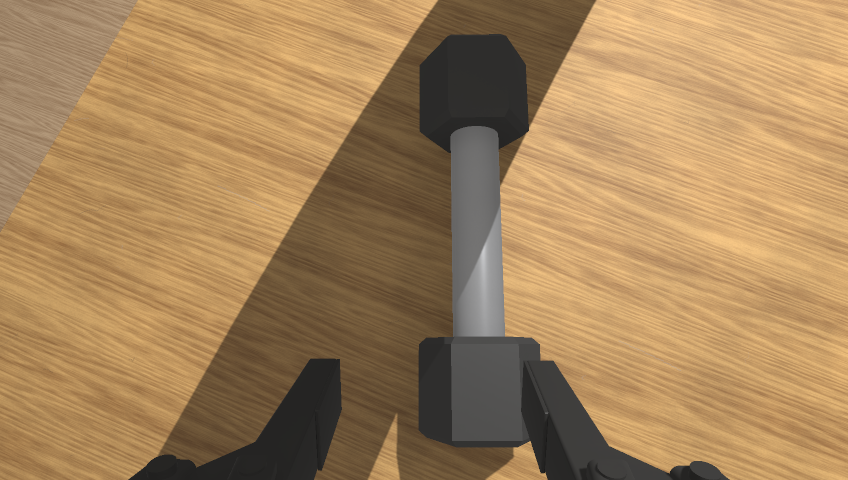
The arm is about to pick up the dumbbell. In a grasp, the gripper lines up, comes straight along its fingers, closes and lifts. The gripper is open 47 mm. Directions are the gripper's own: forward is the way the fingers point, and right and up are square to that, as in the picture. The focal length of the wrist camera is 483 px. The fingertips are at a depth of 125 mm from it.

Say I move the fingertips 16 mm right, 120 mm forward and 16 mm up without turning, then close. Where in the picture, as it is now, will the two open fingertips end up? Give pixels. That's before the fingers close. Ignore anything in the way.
(415, 231) and (511, 231)

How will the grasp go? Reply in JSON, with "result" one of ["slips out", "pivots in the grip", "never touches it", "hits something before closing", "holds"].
{"result": "holds"}

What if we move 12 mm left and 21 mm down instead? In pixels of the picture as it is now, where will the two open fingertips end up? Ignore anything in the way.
(298, 456) and (472, 458)

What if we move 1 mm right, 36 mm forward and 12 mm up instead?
(364, 295) and (507, 296)

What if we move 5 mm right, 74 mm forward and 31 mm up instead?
(384, 218) and (503, 219)

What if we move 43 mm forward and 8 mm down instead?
(364, 343) and (498, 344)

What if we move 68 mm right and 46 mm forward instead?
(559, 319) and (694, 320)

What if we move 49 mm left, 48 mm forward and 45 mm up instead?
(217, 189) and (355, 190)

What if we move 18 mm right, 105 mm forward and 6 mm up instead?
(419, 259) and (520, 259)
